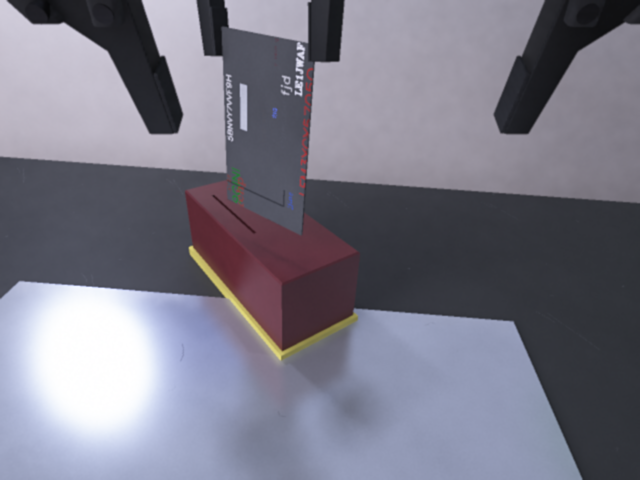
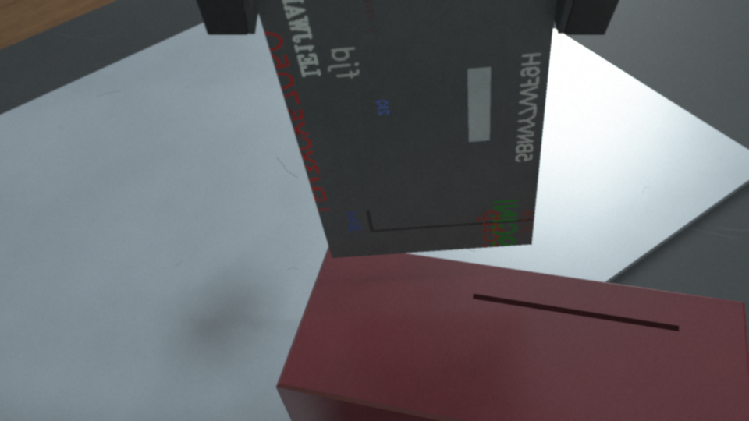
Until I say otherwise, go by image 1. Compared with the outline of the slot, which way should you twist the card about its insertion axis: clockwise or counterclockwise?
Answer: Twist it clockwise.
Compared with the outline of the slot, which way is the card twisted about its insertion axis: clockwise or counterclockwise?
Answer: It's twisted counterclockwise.
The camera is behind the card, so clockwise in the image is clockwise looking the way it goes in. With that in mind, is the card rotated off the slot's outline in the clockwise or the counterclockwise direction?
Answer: It's rotated off in the counterclockwise direction.
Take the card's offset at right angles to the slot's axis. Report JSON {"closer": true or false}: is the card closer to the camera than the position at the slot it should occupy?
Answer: {"closer": true}
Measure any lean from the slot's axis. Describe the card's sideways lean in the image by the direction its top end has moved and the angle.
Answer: Right, 3°
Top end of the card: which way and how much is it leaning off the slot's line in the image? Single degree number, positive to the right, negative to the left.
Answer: 3°
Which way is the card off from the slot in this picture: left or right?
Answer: right
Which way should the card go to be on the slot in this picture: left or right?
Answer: left
